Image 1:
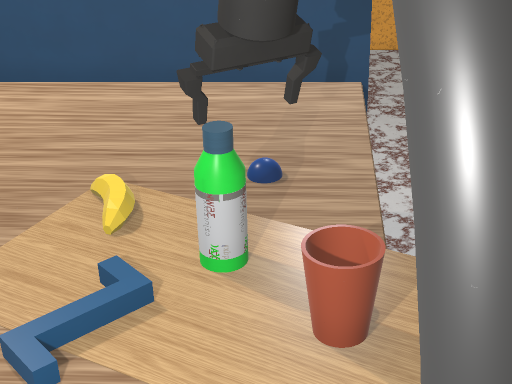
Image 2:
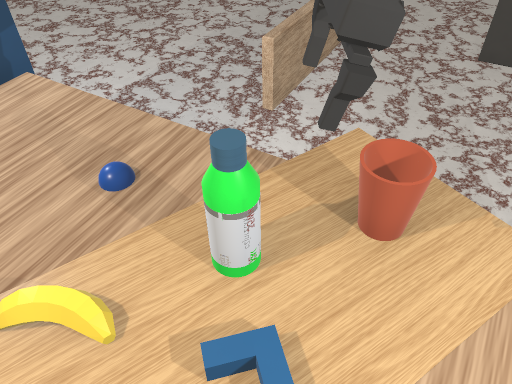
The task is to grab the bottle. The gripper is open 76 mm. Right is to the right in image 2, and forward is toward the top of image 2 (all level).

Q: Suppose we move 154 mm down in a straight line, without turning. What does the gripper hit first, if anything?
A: The bottle
